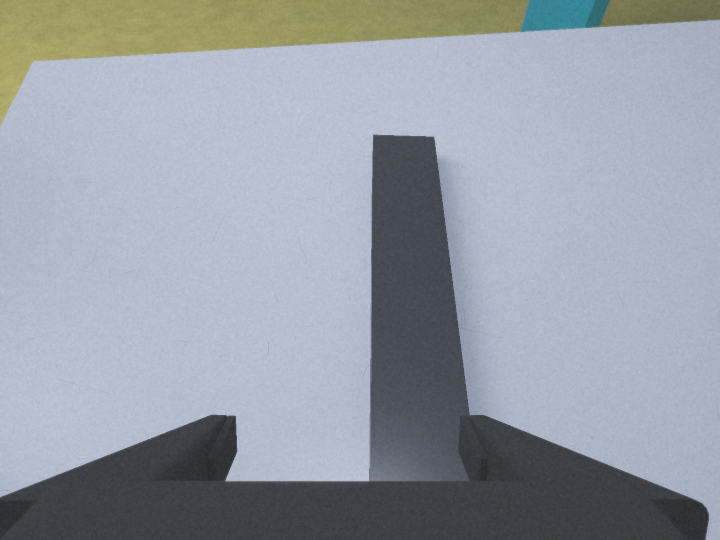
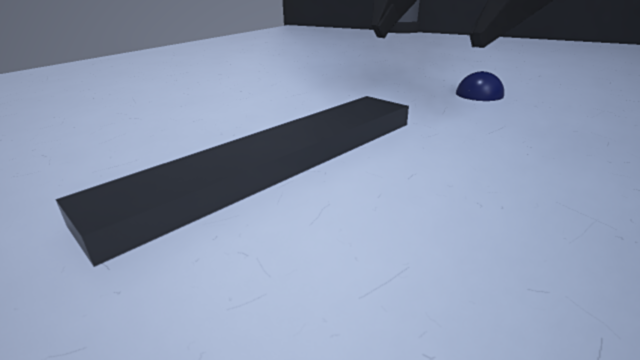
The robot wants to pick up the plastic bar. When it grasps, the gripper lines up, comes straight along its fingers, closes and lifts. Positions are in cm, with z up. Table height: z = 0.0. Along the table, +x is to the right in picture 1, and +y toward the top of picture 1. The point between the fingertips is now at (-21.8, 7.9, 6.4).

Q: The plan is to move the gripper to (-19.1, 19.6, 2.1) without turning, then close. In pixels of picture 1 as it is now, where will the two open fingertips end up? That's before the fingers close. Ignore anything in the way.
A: (340, 239) and (465, 240)

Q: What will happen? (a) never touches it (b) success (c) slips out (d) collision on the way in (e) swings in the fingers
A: a
